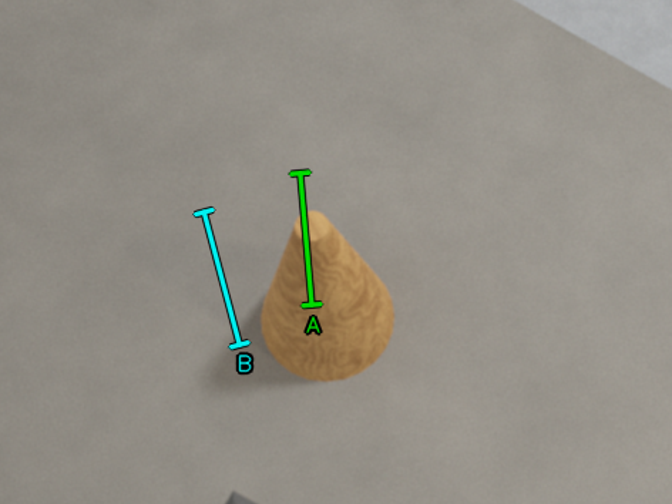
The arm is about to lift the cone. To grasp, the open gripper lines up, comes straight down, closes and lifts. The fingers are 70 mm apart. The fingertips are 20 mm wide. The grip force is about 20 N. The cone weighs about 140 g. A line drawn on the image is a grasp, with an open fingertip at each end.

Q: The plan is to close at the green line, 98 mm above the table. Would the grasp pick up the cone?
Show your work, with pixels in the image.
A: Open fingertips: (300, 173) and (311, 304)
Way in: clear.
The fingers overlap it by 19 mm from their tips.
Width at the pads: 24 mm
Once gripped, the pads press on it about 15° from head-on.
Weight: about 140 g
Center of mass: (323, 294), 3 mm horizontally from the middle of where it's gripped
The pads can hold that.
Answer: Yes.
